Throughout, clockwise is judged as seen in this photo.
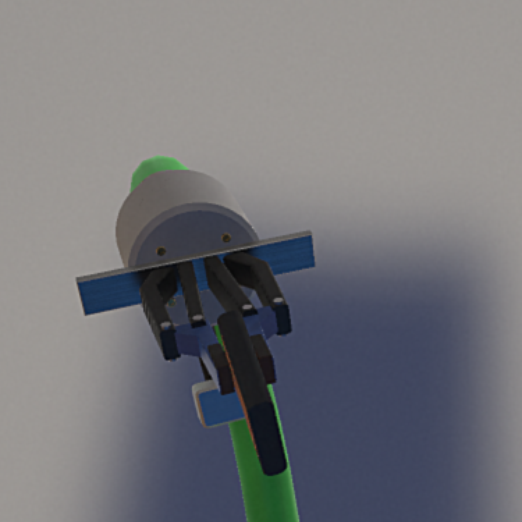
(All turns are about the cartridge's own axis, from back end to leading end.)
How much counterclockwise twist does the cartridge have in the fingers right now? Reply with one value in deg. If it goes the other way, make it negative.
6
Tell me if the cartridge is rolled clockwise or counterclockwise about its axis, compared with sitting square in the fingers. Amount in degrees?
6 deg counterclockwise
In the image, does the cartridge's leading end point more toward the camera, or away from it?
Toward
